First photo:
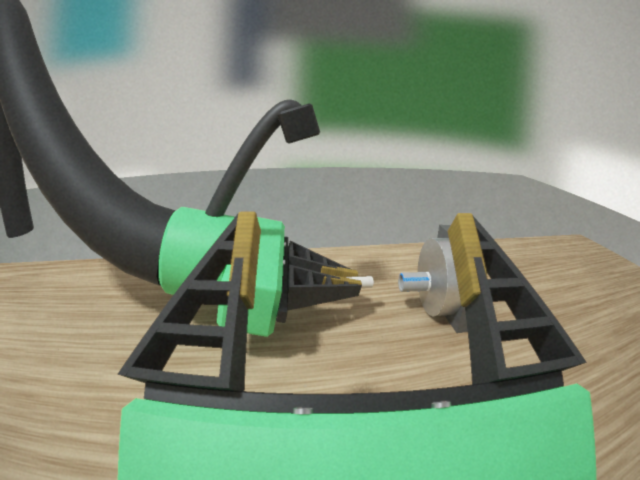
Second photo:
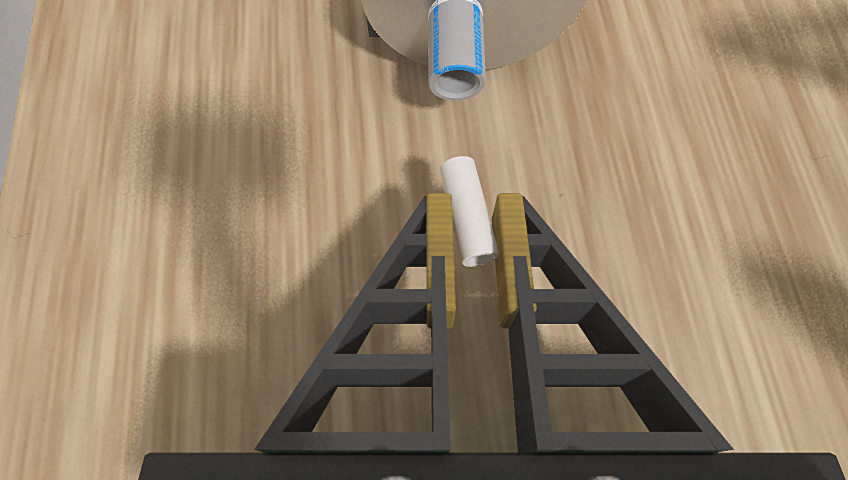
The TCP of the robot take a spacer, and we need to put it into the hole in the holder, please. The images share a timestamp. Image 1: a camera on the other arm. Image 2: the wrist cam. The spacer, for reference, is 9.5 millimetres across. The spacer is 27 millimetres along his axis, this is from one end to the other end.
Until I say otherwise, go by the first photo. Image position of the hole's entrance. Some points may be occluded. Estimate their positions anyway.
(400, 282)
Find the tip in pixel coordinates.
(370, 282)
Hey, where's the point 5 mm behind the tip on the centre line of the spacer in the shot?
(365, 282)
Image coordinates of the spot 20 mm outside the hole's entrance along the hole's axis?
(378, 283)
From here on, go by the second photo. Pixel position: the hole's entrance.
(457, 84)
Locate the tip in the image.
(457, 166)
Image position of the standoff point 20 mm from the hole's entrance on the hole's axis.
(458, 147)
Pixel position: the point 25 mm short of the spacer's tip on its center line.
(478, 252)
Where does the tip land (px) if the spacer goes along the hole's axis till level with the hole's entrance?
(455, 83)
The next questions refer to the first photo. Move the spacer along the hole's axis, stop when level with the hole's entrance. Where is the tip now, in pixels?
(400, 281)
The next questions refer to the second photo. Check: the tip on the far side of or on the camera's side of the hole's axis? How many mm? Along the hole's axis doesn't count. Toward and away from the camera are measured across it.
Camera's side, 1 mm
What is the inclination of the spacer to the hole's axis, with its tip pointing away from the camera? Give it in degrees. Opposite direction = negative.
+4
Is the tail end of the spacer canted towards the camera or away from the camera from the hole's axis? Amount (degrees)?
Towards, 4°
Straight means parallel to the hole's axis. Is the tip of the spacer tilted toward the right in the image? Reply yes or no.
no
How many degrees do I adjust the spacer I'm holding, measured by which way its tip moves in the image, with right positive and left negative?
11°
